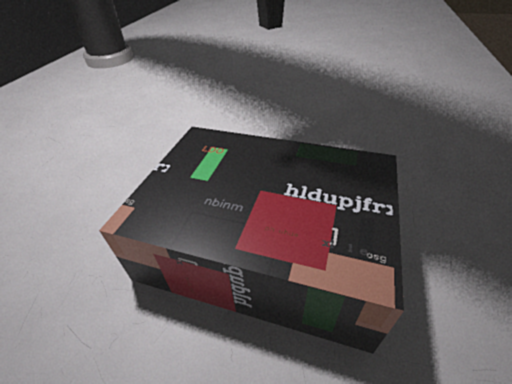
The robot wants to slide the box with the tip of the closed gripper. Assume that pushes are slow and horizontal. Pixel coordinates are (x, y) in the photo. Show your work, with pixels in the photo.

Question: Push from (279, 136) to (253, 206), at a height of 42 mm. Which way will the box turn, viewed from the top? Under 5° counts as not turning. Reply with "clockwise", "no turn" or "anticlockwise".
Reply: Center of mass: (264, 217)
Looking along the push, its line passes 8 mm right of the center of mass.
Pushing on the right turns it counterclockwise.
Answer: anticlockwise
